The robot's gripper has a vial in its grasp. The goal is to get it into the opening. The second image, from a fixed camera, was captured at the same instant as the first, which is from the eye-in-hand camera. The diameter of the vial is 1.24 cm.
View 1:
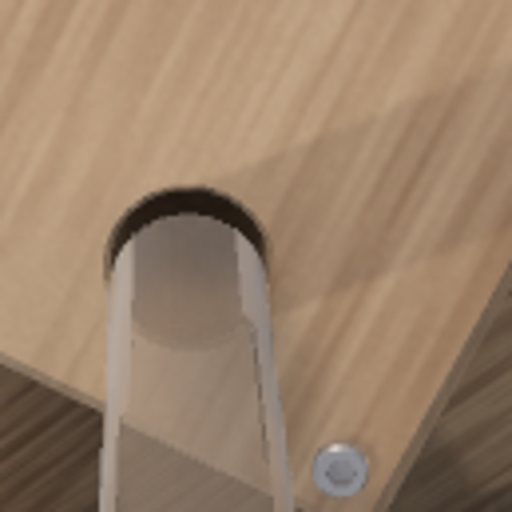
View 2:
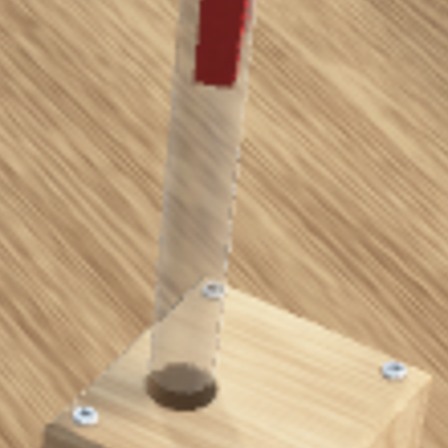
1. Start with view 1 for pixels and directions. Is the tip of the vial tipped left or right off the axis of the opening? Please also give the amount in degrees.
left, 2 degrees

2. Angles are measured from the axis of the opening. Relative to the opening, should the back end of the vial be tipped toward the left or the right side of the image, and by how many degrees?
Toward the left side, 2 degrees

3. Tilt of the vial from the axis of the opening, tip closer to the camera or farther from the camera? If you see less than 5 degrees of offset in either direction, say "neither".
neither

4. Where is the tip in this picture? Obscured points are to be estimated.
[188, 285]

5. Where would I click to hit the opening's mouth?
[189, 268]

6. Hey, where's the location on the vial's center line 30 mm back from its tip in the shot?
[194, 442]

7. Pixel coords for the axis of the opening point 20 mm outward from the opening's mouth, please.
[183, 361]

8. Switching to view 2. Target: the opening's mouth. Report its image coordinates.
[181, 386]

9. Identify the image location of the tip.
[182, 372]

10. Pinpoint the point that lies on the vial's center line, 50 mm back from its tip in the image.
[202, 159]

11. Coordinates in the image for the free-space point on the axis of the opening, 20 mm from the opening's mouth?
[190, 303]

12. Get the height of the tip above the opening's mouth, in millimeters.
4 mm

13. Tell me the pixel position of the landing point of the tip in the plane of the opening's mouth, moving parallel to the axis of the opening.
[180, 386]

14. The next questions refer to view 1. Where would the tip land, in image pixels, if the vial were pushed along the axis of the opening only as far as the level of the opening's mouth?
[189, 269]

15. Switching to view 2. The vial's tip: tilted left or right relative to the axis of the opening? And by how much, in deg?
right, 1 degree

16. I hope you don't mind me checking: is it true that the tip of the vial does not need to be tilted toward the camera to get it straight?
No

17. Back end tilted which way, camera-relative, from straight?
Toward the camera.
